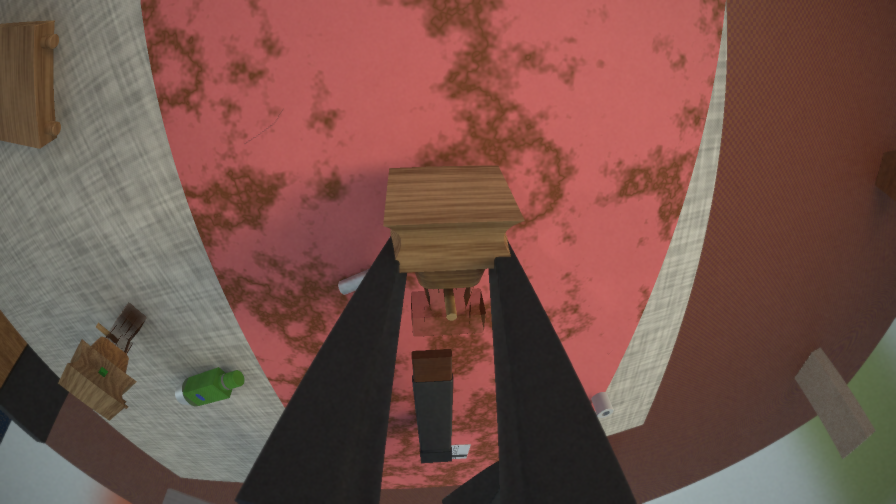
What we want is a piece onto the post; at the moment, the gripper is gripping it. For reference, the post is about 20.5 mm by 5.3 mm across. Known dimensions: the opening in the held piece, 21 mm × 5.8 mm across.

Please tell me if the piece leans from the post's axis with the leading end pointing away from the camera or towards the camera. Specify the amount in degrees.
Away, 1 deg

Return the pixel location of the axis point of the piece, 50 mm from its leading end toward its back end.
(448,232)

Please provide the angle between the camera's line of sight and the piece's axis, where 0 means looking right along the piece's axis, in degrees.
43 deg

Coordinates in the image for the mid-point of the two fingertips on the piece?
(448,238)

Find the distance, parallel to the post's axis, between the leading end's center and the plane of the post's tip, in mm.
21.9 mm

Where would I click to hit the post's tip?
(431,353)

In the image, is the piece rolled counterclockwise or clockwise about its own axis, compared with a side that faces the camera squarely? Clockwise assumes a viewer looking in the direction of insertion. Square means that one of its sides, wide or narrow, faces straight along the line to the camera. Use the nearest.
Counterclockwise

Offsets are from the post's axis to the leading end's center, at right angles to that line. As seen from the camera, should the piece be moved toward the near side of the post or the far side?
near

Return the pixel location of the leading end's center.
(447,321)

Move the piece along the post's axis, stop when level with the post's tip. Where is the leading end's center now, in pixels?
(447,351)

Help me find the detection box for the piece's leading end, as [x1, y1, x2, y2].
[412, 306, 484, 337]

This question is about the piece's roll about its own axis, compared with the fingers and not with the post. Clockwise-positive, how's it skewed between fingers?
-6°

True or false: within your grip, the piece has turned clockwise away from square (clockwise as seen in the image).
False

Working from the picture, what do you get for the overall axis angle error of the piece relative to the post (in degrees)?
1 deg
